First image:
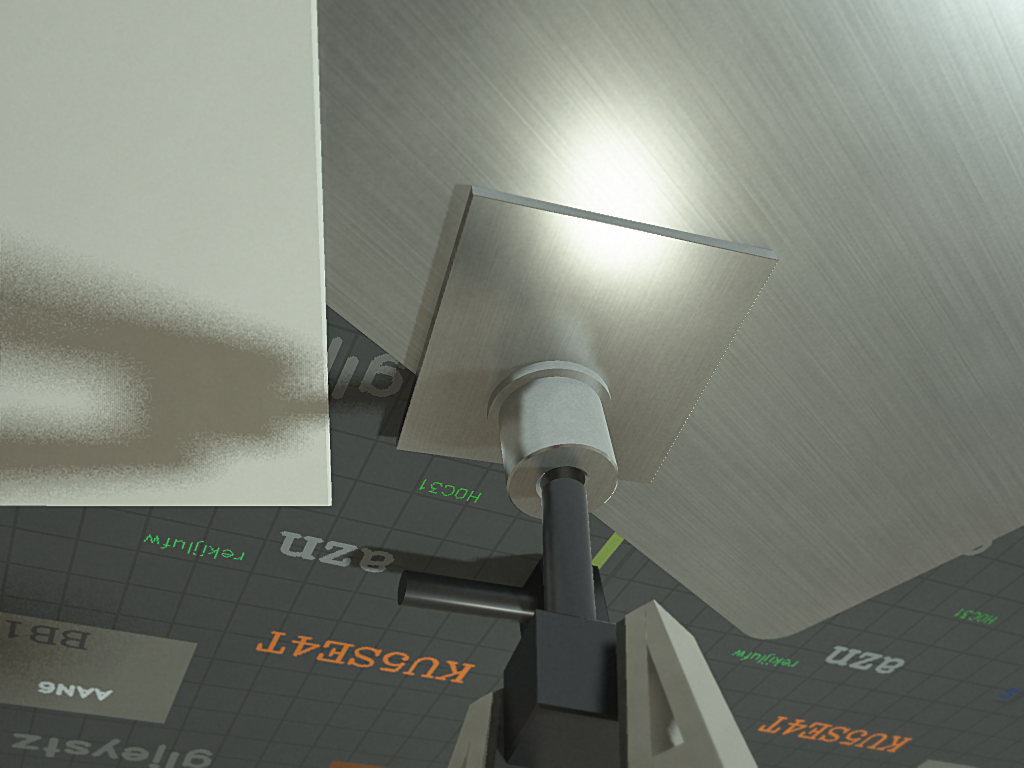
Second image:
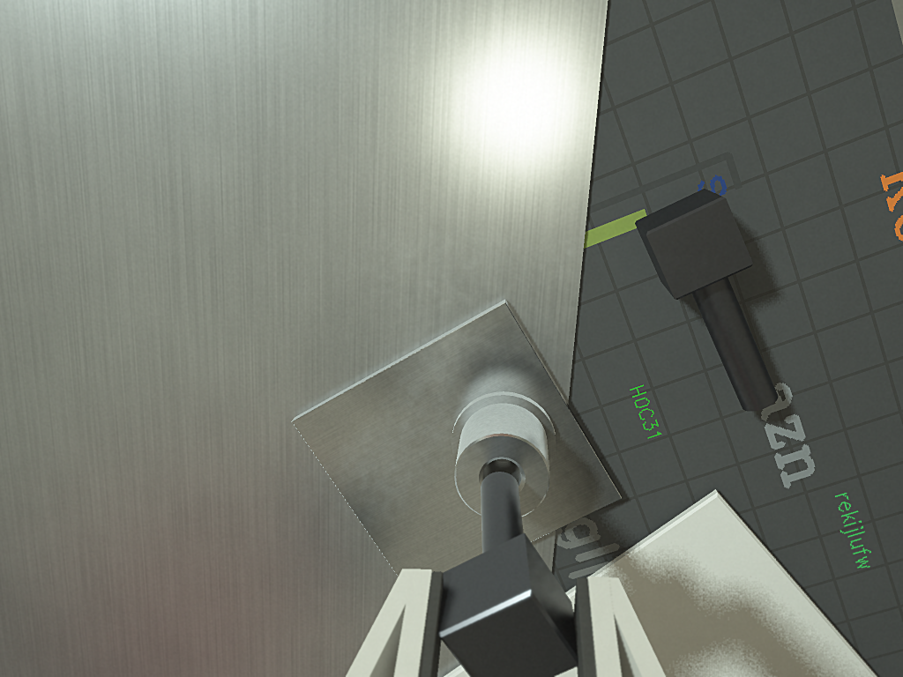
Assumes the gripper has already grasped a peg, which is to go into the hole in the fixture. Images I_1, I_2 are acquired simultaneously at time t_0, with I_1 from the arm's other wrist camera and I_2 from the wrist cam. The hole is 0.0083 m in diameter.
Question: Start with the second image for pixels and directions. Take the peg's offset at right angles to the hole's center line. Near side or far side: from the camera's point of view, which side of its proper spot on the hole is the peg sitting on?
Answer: Far side
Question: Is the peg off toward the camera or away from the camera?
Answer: away from the camera
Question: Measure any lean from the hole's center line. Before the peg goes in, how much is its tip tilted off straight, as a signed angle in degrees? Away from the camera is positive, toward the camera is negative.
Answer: -5°
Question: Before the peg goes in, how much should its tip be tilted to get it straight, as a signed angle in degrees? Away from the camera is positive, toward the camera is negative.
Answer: +5°
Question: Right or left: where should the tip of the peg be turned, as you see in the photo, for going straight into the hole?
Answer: right
